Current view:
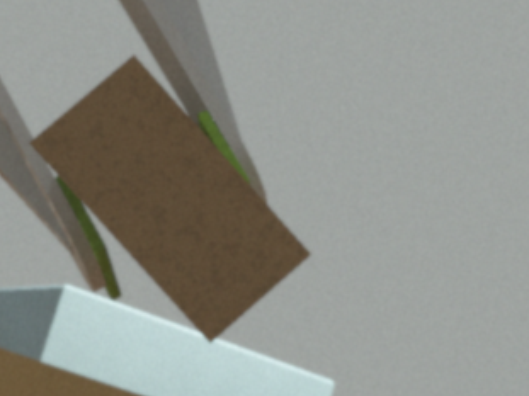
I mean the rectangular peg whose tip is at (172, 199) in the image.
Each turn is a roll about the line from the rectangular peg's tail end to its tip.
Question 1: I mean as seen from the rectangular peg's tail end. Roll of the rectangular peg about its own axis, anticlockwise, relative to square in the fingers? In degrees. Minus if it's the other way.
-16
